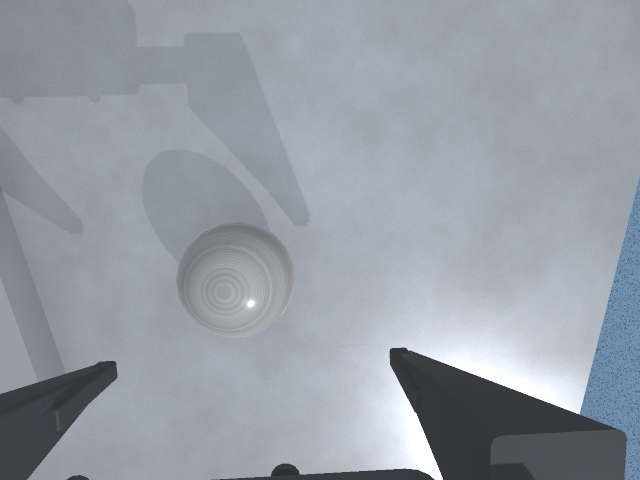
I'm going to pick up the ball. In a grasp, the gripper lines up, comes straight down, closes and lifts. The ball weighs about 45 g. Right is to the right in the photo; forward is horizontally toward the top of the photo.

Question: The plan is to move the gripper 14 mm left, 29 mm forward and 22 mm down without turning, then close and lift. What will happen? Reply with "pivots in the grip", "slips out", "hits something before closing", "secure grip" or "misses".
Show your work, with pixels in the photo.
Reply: Open fingertips: (109, 283) and (348, 274)
Their height above the table: 32 mm
Way in: clear.
The fingers overlap it by 20 mm from their tips.
Width at the pads: 50 mm
Once gripped, the pads press on it about 10° from head-on.
Weight: about 45 g
Center of mass: (237, 278), 1 mm horizontally from the middle of where it's gripped
The pads can hold that.
Answer: secure grip
